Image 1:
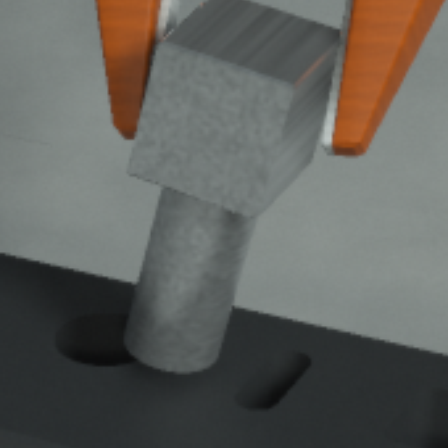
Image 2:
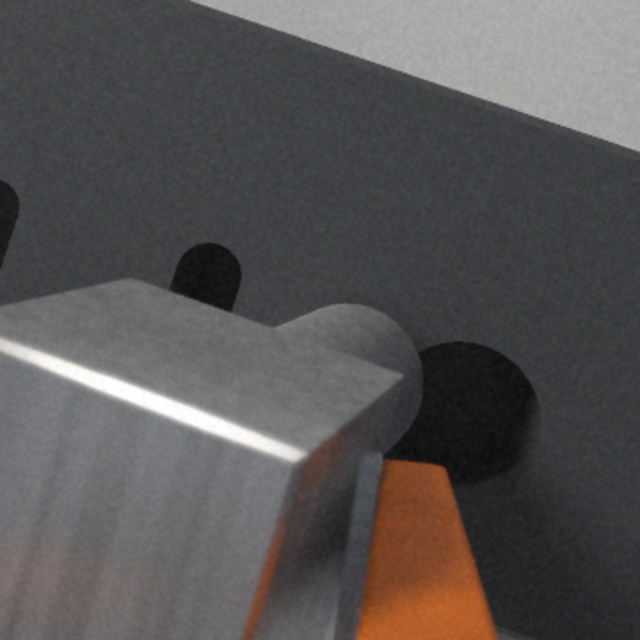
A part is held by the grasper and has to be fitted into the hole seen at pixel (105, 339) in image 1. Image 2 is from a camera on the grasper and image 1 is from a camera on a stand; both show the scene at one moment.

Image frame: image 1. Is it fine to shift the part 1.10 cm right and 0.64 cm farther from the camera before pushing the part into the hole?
No. That move goes the wrong way. Tilt the part's rear end 10 deg left, pivoting on its tip. Move the part 1.10 cm left and 0.64 cm farther from the camera. Then slide it straight in.
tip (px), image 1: (171, 345)
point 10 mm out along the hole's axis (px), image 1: (107, 289)
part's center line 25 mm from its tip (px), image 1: (204, 220)
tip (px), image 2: (348, 380)
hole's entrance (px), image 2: (458, 423)
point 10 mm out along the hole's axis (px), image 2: (459, 447)
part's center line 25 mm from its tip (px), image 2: (268, 435)
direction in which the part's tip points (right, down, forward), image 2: [0.20, 0.00, 0.98]
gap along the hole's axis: 0.28 cm
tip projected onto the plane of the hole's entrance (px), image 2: (350, 375)
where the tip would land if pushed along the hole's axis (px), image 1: (170, 359)

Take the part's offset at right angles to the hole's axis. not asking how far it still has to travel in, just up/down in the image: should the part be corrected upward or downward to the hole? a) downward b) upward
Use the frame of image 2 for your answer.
a

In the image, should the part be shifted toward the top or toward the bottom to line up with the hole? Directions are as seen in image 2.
Toward the bottom
